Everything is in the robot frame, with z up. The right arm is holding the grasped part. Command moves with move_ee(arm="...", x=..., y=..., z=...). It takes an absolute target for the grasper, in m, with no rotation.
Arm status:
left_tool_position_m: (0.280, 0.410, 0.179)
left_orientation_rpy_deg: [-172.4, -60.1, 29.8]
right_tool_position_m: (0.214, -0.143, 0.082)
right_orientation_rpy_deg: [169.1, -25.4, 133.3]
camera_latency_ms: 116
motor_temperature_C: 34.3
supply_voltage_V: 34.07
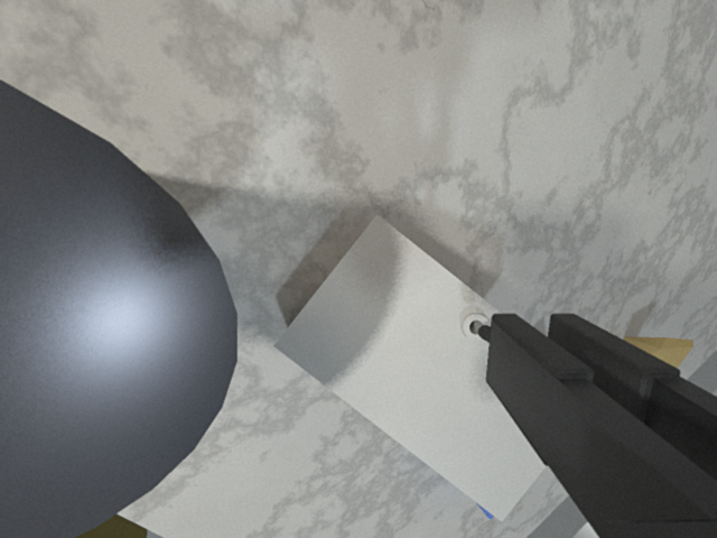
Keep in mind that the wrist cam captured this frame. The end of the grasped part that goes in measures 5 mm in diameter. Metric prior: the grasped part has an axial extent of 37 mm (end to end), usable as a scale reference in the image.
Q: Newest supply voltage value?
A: 34.07 V

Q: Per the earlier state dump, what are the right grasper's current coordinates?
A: (0.214, -0.143, 0.082)
